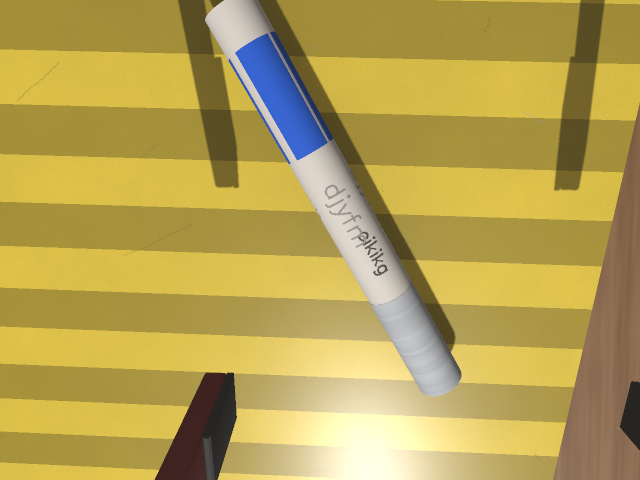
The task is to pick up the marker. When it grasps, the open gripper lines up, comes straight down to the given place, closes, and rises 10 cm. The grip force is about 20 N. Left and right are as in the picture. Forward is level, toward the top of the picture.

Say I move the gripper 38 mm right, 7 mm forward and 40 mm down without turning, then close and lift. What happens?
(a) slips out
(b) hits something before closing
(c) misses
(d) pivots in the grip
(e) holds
b

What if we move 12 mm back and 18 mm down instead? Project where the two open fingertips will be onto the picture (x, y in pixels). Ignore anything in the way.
(250, 391) and (580, 398)
